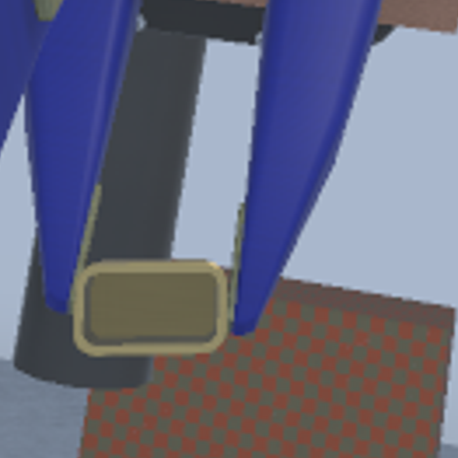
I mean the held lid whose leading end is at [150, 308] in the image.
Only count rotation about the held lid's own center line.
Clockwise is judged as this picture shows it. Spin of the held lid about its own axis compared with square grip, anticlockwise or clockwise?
Anticlockwise
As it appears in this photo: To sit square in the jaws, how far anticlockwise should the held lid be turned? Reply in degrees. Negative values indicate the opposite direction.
-8
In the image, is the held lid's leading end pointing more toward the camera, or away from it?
Toward
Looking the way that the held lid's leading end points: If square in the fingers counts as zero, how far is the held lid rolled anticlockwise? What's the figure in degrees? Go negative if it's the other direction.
-8
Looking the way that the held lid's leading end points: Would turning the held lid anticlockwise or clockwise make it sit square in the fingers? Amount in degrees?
8° anticlockwise
